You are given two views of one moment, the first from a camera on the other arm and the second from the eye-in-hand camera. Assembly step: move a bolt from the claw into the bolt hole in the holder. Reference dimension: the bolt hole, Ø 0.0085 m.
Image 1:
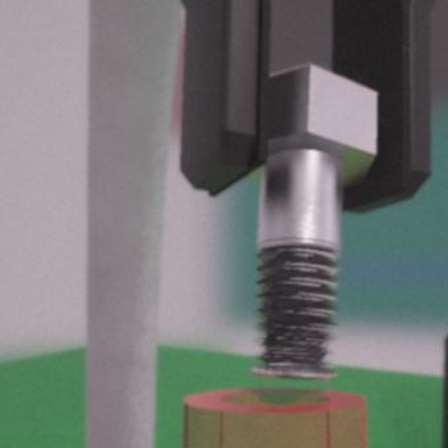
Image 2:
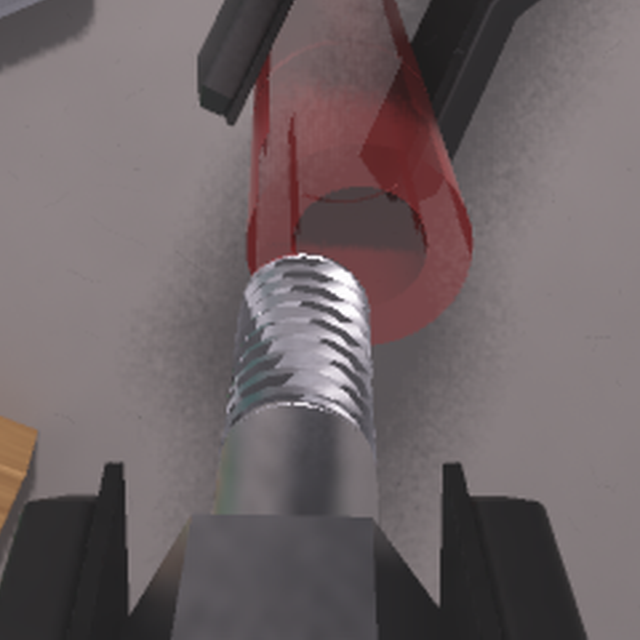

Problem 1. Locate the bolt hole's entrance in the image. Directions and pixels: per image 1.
(274,398)
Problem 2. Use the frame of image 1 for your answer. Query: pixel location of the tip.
(293,376)
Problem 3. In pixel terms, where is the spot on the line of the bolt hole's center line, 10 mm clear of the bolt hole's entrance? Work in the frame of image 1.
(274,273)
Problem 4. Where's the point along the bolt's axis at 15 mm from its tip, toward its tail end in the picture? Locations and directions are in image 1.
(300,213)
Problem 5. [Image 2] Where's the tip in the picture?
(304,305)
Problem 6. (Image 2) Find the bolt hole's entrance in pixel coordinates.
(359,247)
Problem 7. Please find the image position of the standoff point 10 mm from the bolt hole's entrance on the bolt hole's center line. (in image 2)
(376,369)
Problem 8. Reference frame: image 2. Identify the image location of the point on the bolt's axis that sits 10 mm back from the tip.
(298,442)
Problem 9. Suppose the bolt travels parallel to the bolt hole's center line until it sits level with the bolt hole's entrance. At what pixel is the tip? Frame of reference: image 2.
(304,291)
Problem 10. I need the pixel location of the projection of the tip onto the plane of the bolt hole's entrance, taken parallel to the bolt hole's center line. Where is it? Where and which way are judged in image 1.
(293,391)
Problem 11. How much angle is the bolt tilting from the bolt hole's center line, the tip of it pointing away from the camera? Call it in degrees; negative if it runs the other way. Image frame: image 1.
-2.3
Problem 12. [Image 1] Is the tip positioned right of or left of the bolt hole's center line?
right
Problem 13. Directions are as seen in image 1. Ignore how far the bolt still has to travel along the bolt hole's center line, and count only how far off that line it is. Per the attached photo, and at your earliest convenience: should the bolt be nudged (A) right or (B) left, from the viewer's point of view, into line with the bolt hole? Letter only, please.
B
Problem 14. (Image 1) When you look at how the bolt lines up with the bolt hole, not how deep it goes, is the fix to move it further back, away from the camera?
No
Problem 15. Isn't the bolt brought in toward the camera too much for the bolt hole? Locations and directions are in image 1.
No
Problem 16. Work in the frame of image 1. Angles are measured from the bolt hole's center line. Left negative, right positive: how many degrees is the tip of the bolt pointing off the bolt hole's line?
-2.8°
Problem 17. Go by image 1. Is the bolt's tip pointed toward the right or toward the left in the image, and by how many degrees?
Toward the left, 2.8°
